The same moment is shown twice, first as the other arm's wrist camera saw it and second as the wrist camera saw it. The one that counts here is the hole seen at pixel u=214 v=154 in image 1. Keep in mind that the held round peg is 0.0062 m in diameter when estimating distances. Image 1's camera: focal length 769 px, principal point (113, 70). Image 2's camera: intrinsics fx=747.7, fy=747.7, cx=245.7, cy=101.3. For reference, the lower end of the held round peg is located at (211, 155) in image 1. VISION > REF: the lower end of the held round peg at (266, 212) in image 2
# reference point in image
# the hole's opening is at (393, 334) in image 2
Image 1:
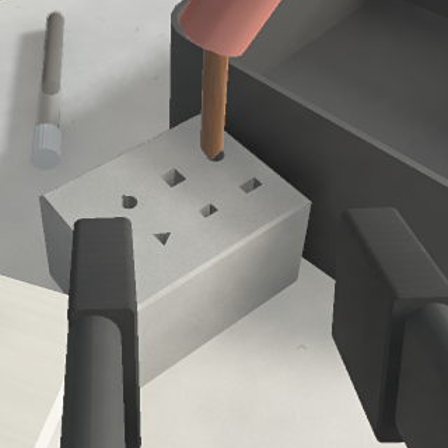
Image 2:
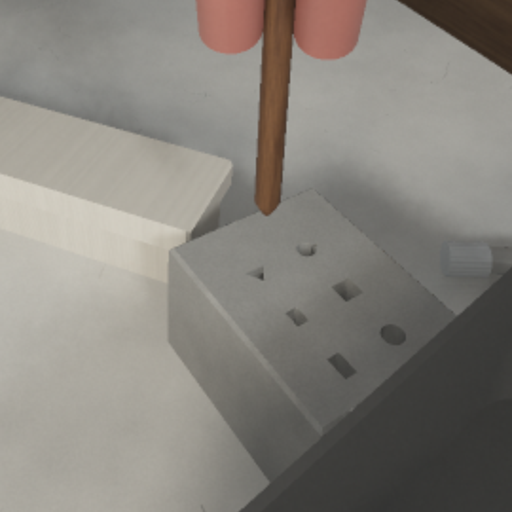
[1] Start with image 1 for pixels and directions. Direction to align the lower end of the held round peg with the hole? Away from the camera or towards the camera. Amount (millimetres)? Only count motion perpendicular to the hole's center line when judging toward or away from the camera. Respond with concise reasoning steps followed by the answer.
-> Image 1: tip at (211, 155), hole at (214, 154)
Image 2: tip at (266, 212), hole at (393, 334)
Let g be the gap along the axis, d the offset away from image 1's camera, and s the offset to the right in image 1
s ≈ -1.1 mm
In image 1 it looks -0.3 mm out along the axis: 0.72 g + 0.7 d = -0.3
In image 2 it looks -35.3 mm across the axis (right is positive): 0.98 d + 0.22 s = -35.3
Solving: g = 34.4 mm, d = -35.8 mm
=> away, 35.8 mm
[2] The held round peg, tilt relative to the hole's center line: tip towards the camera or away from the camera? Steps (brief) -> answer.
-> Tip at (211, 155)
30 mm back along its center line: (215, 71)
If it were straight, that would be at (216, 69)
The difference has a component of 2.3 px towards the camera
At about 2.46 px/mm, that's 2.3 / 2.46 = 0.9 mm
Its top leans asin(0.9 / 30) = 2° that way, so its tip points away from the camera
=> away
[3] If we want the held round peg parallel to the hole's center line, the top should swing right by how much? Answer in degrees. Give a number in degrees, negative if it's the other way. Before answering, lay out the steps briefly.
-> Tip at (211, 155)
30 mm back along its center line: (215, 71)
If it were straight, that would be at (216, 69)
The difference has a component of 0.9 px left
At about 4.03 px/mm, that's 0.9 / 4.03 = 0.2 mm
Its top leans asin(0.2 / 30) = 0° that way
=> 0
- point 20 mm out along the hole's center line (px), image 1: (217, 110)
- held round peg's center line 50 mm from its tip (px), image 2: (278, 24)
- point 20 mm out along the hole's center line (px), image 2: (407, 280)
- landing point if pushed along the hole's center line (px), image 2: (256, 310)
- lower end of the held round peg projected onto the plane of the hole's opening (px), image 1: (206, 237)
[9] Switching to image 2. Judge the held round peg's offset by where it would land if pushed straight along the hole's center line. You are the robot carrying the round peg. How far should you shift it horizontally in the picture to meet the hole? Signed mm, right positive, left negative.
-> +35.8 mm
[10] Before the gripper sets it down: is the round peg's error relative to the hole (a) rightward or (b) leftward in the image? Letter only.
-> b
